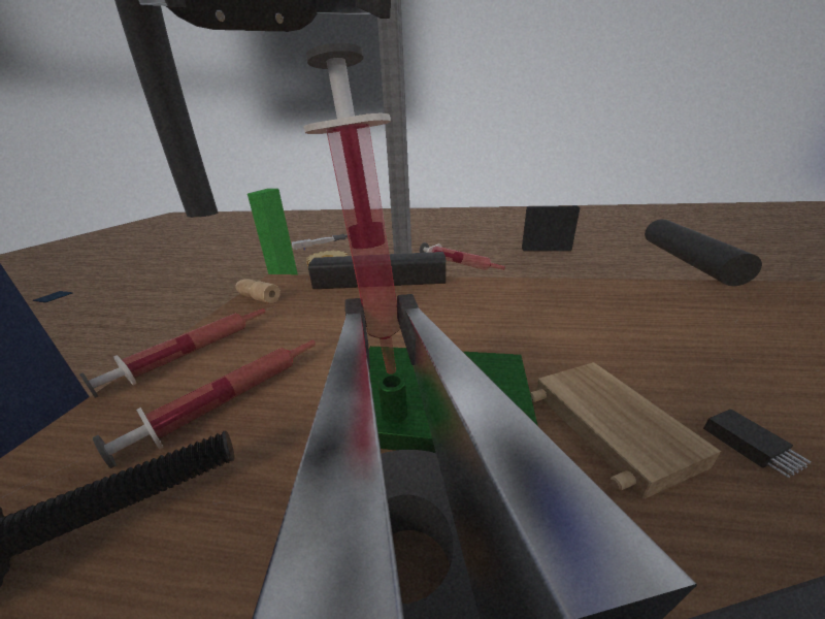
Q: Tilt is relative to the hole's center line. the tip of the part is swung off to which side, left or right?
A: right

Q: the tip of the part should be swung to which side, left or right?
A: left

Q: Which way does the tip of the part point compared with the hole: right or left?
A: Right

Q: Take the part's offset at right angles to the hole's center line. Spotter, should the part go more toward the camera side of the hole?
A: No

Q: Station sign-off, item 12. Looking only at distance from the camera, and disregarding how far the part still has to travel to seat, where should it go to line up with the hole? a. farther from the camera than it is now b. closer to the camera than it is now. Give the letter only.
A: a

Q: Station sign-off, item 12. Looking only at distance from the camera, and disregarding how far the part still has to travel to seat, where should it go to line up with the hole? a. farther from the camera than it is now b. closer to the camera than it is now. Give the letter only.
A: a

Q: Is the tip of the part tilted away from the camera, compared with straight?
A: No
